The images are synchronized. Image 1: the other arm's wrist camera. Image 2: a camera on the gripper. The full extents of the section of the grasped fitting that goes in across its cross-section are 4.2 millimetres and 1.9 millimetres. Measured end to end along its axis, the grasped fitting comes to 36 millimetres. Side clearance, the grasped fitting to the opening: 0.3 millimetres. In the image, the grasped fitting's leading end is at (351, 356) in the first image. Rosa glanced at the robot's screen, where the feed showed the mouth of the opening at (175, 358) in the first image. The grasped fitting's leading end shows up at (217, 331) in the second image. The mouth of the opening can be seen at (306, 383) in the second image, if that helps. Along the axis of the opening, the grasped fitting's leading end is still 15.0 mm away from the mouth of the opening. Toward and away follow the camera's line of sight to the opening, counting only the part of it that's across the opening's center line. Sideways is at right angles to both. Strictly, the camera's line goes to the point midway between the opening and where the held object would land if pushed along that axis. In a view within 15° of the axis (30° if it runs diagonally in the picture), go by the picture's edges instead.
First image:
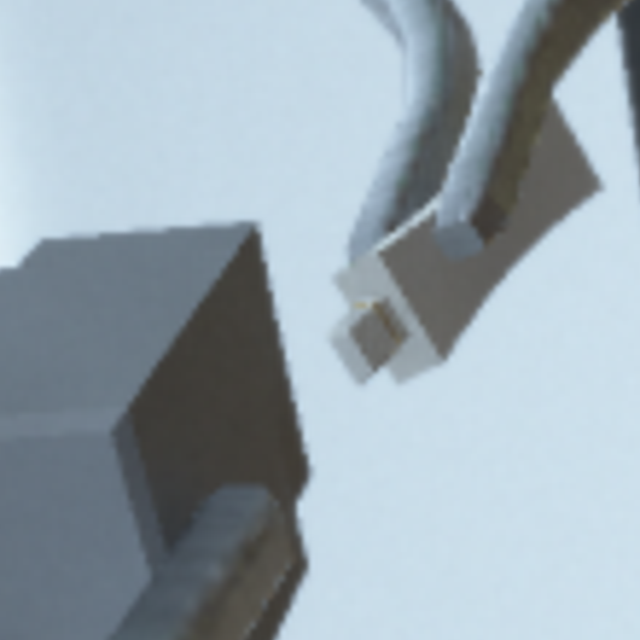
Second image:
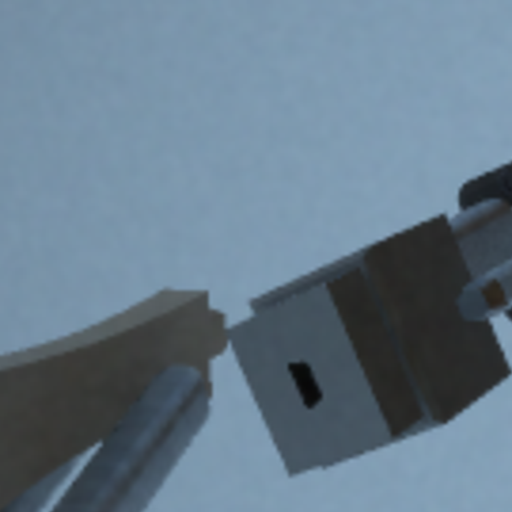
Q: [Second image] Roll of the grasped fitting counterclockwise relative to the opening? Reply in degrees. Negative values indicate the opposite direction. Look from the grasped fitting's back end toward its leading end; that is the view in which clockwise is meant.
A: -24.6

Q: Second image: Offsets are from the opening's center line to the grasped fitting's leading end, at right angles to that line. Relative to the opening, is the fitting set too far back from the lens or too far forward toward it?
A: Too far forward toward the lens, 5 mm.

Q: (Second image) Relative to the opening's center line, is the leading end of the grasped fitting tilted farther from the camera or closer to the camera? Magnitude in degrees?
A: farther, 10.8°

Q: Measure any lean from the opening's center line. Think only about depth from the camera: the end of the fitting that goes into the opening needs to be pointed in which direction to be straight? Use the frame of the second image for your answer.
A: Toward the camera

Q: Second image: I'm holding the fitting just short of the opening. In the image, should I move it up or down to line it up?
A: down

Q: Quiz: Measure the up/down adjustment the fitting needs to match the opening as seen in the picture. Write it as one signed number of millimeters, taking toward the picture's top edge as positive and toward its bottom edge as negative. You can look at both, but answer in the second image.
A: -8 mm

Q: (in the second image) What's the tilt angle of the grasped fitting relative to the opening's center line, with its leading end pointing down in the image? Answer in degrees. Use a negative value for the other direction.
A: 1.0

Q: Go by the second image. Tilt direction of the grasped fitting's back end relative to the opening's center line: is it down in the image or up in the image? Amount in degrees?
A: up, 1.0°
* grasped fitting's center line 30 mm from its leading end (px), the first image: (526, 180)
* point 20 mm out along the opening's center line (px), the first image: (277, 212)
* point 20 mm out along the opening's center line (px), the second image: (181, 458)
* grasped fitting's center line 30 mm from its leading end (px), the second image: (13, 419)
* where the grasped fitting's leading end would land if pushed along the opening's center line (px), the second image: (311, 287)
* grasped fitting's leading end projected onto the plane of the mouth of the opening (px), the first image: (285, 479)

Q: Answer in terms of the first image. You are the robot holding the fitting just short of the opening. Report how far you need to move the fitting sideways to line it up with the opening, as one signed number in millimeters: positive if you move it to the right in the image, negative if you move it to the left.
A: -9 mm

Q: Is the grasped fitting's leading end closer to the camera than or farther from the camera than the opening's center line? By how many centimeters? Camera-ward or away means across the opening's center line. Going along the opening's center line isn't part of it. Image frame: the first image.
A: farther, 0.3 cm

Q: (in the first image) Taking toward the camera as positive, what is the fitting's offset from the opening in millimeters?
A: -3 mm
